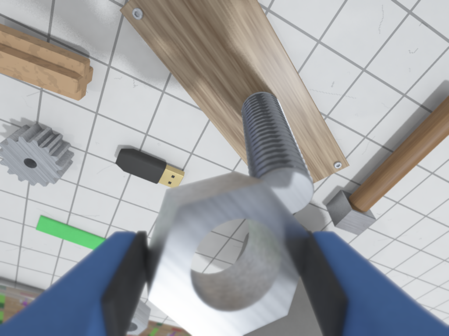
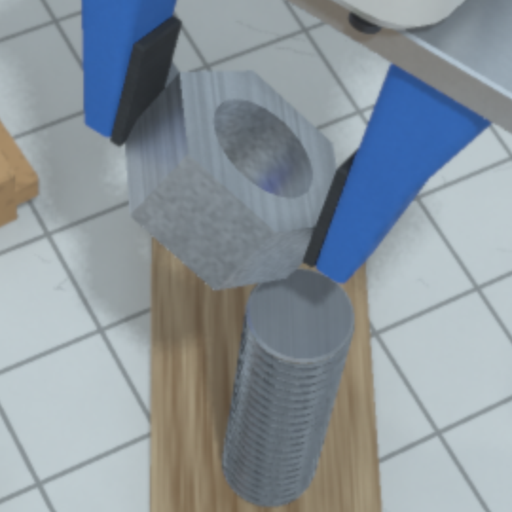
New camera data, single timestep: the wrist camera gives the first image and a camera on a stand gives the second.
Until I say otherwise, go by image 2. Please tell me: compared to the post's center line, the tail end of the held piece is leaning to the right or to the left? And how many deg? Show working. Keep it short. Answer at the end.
Leading end at (205, 207)
10 mm back along its center line: (239, 173)
If it were straight, that would be at (208, 175)
The difference has a component of 29.7 px to the right
At about 6.02 px/mm, that's 29.7 / 6.02 = 4.9 mm
Its tail end leans asin(4.9 / 10) = 29° that way, so its leading end points to the left
Answer: 29 deg right

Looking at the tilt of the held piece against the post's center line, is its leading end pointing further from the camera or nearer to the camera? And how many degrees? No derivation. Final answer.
17 deg nearer

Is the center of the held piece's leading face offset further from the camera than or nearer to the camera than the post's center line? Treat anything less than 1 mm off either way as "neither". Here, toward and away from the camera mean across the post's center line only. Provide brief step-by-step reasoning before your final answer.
Image 2: leading end at (205, 207), post at (301, 313)
Image 1: leading end at (214, 237), post at (283, 194)
Let g be the gap along the axis, d the offset away from image 2's camera, and s the offset to the right in image 2
s ≈ -19.3 mm
In image 2 it looks 14.2 mm out along the axis: 0.5 g + 0.86 d + 0.06 s = 14.2
In image 1 it looks 6.6 mm out along the axis: 0.67 g - 0.73 d - 0.11 s = 6.6
Solving: g = 16.0 mm, d = 8.6 mm
Answer: Further
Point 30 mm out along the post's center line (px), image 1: (307, 283)
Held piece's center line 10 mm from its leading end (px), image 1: (226, 252)
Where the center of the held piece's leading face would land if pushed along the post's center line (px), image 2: (200, 255)
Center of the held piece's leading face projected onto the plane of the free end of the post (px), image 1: (215, 197)

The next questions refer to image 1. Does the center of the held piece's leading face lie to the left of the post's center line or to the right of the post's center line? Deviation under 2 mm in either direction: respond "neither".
Left
